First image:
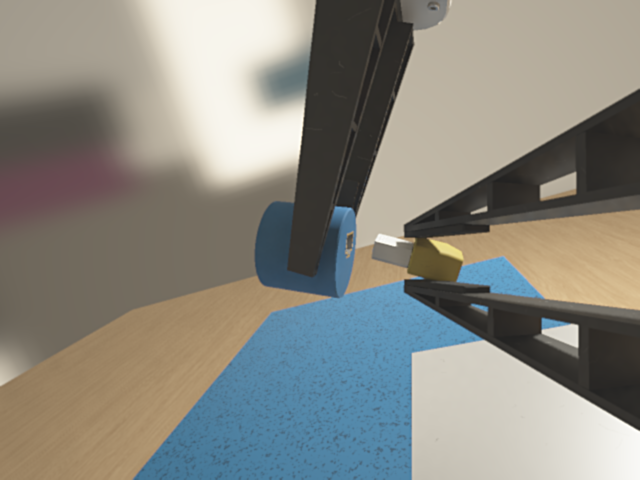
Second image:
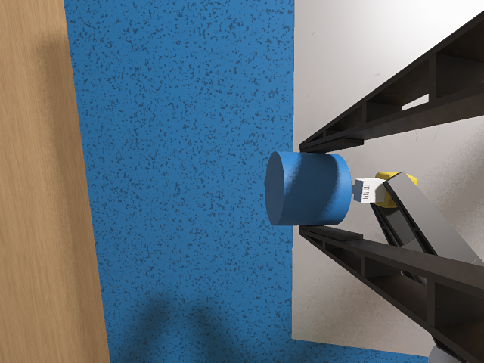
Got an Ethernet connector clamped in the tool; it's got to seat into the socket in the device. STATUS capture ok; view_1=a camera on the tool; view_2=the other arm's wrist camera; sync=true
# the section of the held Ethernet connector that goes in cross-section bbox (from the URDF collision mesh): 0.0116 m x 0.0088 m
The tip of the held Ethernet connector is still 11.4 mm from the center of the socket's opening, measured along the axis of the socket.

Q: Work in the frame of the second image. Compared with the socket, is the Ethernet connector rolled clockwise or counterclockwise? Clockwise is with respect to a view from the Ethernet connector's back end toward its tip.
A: counterclockwise
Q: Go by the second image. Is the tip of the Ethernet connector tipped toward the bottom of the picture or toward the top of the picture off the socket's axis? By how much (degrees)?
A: 2° down
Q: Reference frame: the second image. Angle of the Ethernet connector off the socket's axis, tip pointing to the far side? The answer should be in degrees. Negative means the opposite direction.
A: -8
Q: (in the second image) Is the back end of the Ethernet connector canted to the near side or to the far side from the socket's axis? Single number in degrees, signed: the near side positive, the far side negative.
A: -8
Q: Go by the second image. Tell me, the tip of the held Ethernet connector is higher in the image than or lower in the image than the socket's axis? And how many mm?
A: 3.4 mm lower
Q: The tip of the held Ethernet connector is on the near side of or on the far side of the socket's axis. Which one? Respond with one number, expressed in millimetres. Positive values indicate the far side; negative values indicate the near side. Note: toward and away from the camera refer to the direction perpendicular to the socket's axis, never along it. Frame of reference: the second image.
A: -0.7
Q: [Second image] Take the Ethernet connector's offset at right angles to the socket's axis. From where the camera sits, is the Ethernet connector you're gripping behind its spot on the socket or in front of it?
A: In front
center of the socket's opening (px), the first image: (349, 242)
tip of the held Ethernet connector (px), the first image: (375, 244)
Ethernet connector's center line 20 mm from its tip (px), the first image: (423, 257)
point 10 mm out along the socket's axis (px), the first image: (372, 245)
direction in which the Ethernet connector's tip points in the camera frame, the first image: [-0.95, -0.25, 0.20]
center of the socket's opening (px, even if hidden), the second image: (337, 183)
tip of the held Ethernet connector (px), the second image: (358, 190)
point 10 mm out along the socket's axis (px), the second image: (355, 184)
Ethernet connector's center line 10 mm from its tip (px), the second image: (373, 190)
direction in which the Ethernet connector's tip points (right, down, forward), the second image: [-0.95, 0.02, -0.30]
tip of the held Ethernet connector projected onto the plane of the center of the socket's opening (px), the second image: (338, 190)
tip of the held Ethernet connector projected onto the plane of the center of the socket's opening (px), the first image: (348, 241)
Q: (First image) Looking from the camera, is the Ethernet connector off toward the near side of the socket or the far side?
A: Near side
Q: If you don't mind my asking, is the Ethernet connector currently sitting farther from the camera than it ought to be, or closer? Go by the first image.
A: closer
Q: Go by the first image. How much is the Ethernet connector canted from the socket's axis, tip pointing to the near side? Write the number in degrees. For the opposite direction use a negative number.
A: 3
